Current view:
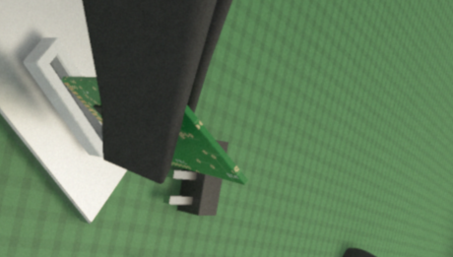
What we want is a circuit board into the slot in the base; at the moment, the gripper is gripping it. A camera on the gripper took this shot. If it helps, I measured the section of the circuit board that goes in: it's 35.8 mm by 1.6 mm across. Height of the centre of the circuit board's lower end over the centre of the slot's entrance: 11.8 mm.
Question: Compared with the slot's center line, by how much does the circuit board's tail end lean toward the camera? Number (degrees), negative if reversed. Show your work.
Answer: If it were straight, the circuit board would be seen about 45° from end-on
It's seen about 26° from end-on
Its tail end leans 45 - 26 = 19° toward the camera, so its tip points away from the camera
So: 19
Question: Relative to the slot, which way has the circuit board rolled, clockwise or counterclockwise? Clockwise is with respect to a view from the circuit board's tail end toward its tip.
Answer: Counterclockwise
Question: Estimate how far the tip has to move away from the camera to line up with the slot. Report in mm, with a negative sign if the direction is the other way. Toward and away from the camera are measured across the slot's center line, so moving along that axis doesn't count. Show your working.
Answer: Tip at (97,116), slot at (81,101)
Gap along the axis ≈ 11.8 mm
Pushed straight in, it lands at (74,113)
Its miss has a component of 6.3 px toward the camera
Scale that way ≈ 2.07 px/mm
Offset = 6.3 / 2.07 = 3.0 mm
So: 3.0
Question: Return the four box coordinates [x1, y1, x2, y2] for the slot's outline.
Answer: [50, 55, 108, 142]
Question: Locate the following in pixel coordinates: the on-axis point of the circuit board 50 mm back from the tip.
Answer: (181,130)
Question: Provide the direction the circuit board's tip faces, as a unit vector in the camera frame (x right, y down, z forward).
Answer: [-0.43, -0.20, 0.88]
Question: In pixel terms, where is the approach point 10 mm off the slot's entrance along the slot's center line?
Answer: (101,103)
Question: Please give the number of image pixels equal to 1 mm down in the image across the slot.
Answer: 2.9
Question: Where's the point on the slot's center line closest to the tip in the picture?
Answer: (105,103)
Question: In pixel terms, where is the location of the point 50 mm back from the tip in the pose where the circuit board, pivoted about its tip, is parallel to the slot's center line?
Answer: (226,131)
